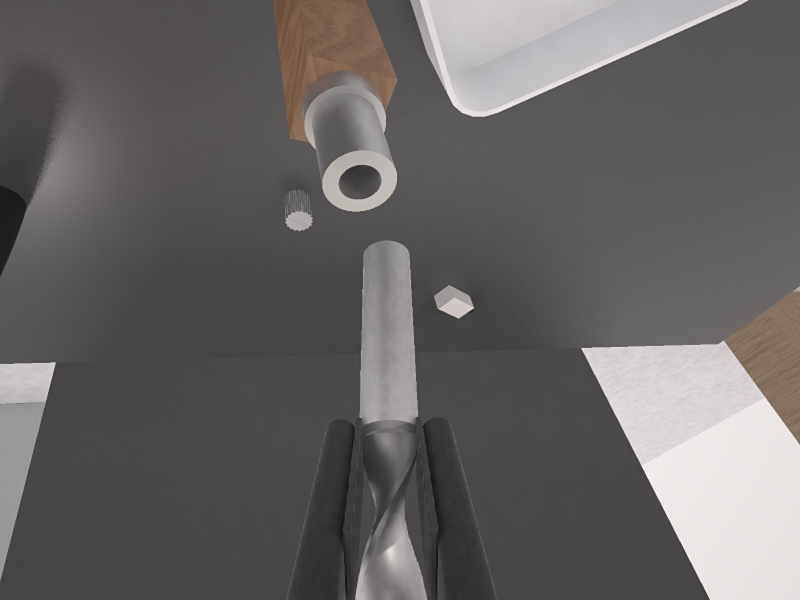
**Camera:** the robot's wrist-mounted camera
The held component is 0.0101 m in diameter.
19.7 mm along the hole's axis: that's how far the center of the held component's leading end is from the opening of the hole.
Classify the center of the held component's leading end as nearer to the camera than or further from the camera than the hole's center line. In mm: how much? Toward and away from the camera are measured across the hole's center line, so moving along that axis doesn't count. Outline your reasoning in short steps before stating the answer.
Leading end at (386, 253), hole at (360, 182)
Gap along the axis ≈ 19.7 mm
Pushed straight in, it lands at (371, 194)
Its miss has a component of 14.3 px further from the camera
Scale that way ≈ 3.24 px/mm
Offset = 14.3 / 3.24 = 4.4 mm
=> 4.4 mm further
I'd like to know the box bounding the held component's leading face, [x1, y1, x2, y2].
[368, 240, 404, 265]
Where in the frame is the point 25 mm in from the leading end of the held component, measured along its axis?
(387, 351)
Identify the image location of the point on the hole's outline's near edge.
(355, 165)
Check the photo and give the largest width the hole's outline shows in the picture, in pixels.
43
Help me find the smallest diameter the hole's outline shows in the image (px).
34
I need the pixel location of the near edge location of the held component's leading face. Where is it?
(383, 240)
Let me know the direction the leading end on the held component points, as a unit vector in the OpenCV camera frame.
[-0.02, -0.80, 0.60]
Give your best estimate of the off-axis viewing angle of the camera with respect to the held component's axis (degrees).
48
